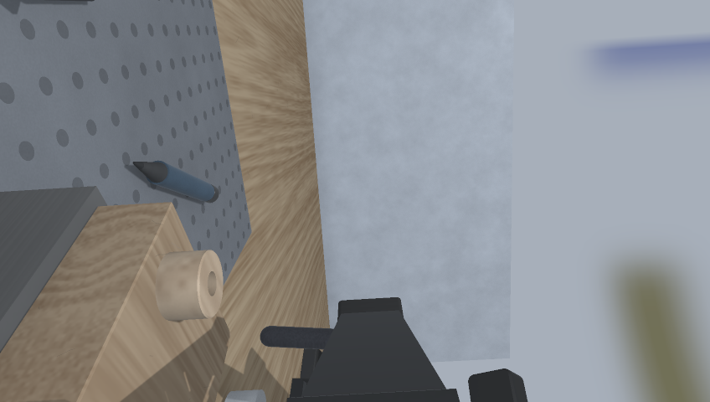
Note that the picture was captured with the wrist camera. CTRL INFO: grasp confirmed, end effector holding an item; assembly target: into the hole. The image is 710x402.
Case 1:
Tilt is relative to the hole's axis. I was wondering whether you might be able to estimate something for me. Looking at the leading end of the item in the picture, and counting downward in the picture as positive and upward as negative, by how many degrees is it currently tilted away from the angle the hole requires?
-5°
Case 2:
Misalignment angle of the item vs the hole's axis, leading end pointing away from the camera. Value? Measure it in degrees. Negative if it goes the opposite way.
3
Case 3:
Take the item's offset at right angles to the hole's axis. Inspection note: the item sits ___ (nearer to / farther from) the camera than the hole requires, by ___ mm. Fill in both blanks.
Farther from, 14.6 mm
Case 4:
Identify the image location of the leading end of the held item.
x=260, y=335
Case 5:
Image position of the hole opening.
x=212, y=283
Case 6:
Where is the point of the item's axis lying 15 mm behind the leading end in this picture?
x=312, y=338
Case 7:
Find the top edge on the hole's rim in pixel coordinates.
x=212, y=271
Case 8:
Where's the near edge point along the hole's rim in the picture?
x=207, y=283
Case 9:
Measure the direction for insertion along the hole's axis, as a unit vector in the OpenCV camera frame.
[-1.00, 0.06, 0.02]
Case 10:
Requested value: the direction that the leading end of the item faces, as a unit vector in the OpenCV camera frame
[-1.00, -0.02, 0.09]
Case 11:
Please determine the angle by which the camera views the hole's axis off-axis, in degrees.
70 deg
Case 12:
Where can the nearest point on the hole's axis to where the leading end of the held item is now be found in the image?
x=246, y=281
